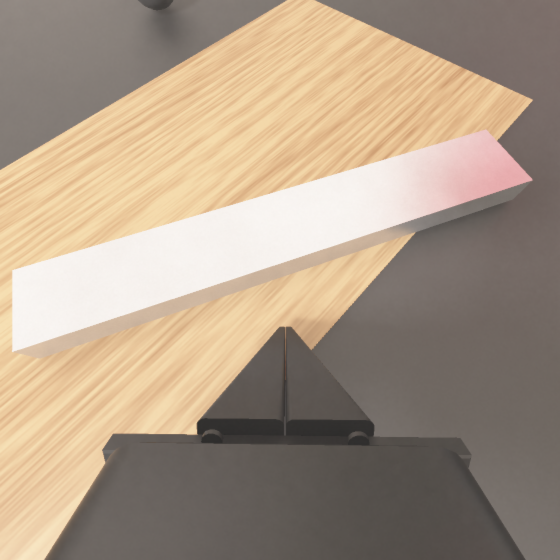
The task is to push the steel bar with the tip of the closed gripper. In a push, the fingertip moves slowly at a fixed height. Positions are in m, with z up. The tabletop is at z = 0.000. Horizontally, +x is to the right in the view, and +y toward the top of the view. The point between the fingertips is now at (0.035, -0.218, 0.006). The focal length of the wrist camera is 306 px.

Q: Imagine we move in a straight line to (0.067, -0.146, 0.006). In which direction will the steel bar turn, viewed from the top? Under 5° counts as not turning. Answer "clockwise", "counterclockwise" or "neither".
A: counterclockwise

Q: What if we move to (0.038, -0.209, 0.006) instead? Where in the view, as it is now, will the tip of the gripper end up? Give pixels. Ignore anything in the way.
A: (291, 315)

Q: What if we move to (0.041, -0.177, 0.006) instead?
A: (296, 253)
